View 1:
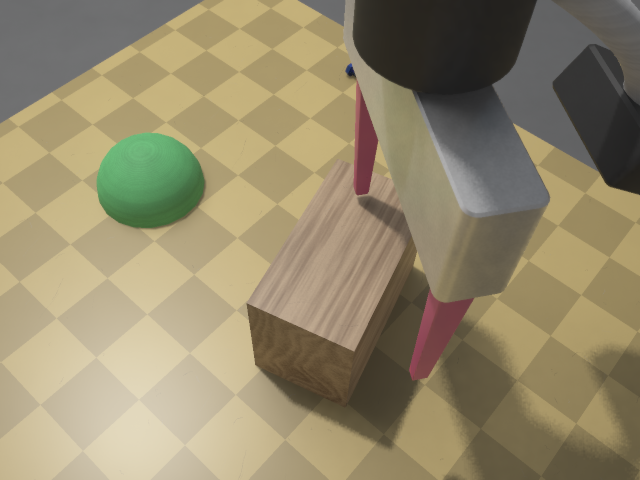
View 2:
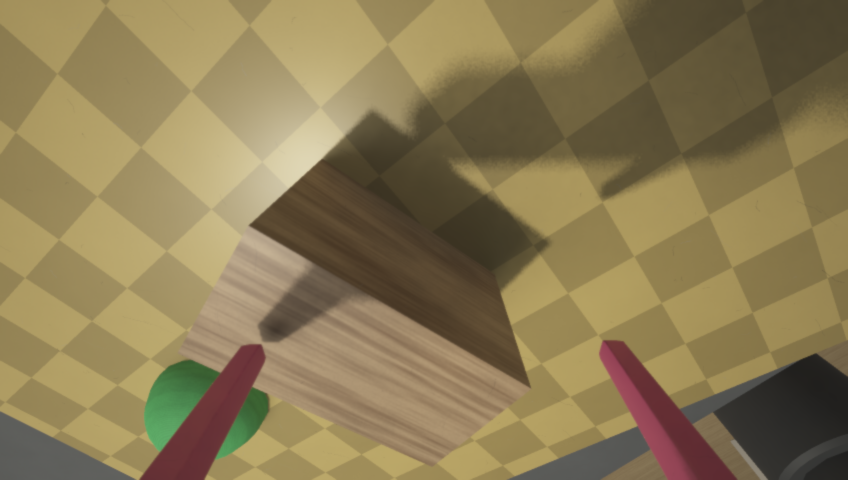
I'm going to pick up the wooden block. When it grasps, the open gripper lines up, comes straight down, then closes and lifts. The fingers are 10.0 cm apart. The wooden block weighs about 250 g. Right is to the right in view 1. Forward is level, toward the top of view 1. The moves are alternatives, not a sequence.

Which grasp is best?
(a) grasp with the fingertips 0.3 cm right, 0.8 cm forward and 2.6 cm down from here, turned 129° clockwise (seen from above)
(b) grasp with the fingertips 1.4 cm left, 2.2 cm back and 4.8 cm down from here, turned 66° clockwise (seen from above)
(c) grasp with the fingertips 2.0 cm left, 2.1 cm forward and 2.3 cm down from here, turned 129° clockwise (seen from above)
(c)

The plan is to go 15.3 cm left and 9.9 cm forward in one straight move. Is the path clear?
Yes.

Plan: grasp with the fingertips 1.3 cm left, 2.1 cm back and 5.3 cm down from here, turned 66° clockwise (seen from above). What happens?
It slips out as the fingers close.

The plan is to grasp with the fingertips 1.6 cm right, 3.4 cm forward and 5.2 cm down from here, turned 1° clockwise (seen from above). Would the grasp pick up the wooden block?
No.

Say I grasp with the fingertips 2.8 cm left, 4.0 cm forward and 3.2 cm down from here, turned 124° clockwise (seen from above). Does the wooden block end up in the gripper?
Yes

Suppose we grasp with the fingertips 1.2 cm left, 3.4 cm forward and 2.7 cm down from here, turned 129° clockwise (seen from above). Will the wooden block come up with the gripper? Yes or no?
Yes

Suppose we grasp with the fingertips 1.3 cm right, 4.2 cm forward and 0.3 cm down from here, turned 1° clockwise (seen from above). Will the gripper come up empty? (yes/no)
yes

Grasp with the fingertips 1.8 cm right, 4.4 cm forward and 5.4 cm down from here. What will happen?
It slips out as the fingers close.

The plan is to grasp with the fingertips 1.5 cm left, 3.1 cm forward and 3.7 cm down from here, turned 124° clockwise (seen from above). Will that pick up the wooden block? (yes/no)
yes

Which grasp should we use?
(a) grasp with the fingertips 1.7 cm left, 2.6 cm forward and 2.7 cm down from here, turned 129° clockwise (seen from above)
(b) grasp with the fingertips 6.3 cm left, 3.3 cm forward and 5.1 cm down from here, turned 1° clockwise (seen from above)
(a)
